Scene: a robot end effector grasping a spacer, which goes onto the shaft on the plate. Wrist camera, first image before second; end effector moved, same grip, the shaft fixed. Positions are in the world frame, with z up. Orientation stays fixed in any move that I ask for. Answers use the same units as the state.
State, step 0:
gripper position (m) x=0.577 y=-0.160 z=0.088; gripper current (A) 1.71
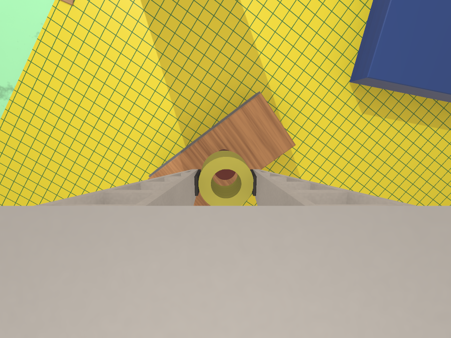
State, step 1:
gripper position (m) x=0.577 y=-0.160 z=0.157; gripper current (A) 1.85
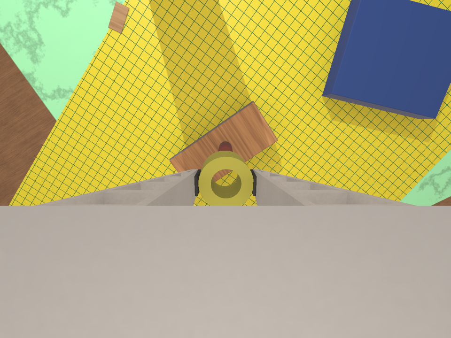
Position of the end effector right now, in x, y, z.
x=0.577 y=-0.160 z=0.157

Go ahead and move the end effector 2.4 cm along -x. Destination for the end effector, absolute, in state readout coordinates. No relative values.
x=0.553 y=-0.160 z=0.157
